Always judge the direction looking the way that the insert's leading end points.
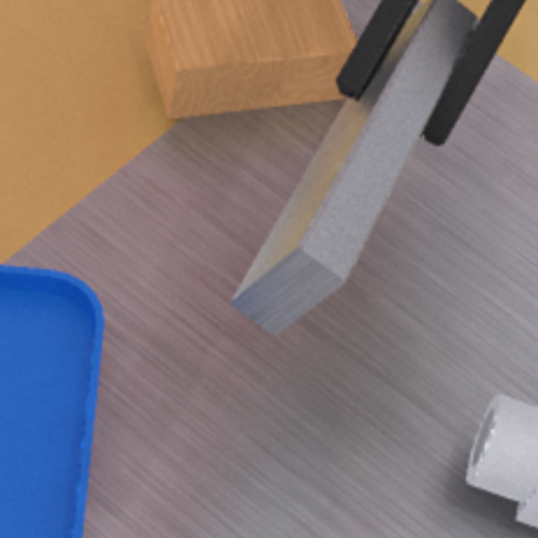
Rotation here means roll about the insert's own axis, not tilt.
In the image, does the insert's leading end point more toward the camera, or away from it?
toward

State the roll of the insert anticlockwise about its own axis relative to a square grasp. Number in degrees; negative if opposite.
19

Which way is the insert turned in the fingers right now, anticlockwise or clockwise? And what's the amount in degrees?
19 degrees anticlockwise
